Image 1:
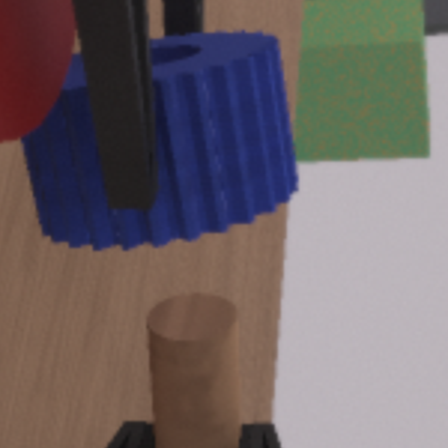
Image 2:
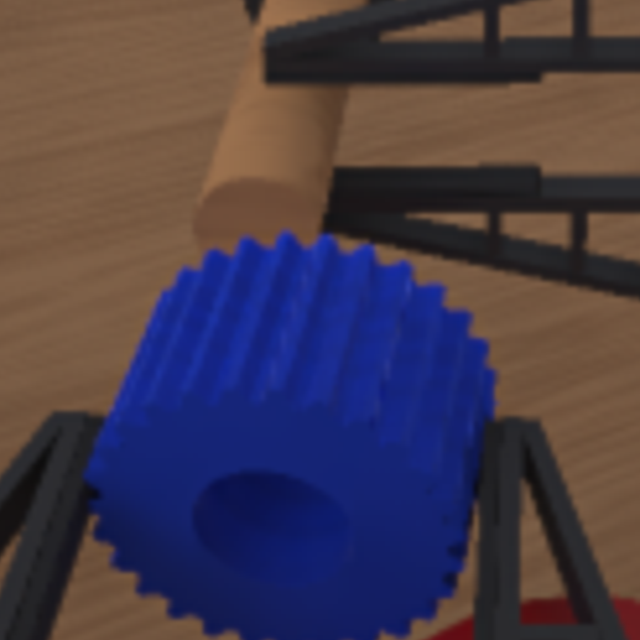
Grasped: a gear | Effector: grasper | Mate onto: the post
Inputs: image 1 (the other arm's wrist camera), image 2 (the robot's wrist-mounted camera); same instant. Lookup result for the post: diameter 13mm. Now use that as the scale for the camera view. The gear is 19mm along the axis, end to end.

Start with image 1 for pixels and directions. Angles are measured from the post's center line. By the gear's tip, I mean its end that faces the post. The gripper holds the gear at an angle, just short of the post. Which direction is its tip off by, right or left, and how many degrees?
Right, 6.7 degrees

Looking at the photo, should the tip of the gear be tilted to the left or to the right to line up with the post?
To the left.

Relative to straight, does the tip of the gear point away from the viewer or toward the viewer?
toward

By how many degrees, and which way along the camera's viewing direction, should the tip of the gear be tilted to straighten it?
7.9° away from the camera

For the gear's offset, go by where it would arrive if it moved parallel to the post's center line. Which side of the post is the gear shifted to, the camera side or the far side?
The camera side, 9 mm.

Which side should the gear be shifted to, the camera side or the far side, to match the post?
The far side, 9 mm.
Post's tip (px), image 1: (192, 316)
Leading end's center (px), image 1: (171, 202)
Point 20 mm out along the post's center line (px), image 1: (186, 189)
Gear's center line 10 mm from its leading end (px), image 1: (158, 126)
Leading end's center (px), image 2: (322, 368)
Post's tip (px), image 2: (255, 231)
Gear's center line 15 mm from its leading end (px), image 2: (283, 495)
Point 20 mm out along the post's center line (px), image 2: (225, 348)
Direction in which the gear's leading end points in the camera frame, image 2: [0.12, -0.53, 0.84]
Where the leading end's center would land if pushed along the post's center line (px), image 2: (346, 235)
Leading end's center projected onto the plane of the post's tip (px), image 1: (180, 352)
